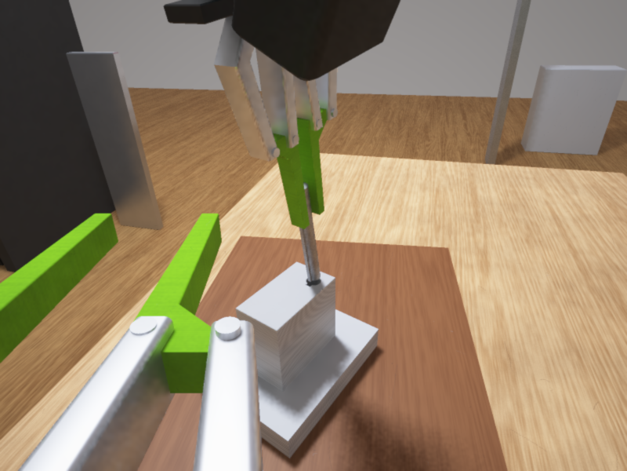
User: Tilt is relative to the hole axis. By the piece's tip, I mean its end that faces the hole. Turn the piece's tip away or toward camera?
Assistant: toward
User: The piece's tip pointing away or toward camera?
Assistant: away
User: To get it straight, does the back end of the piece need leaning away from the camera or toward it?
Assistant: Away from the camera
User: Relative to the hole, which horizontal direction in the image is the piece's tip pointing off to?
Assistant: Right
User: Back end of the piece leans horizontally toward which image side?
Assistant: Left
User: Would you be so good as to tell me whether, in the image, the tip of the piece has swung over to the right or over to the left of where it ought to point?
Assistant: It has swung 5° over to the right.
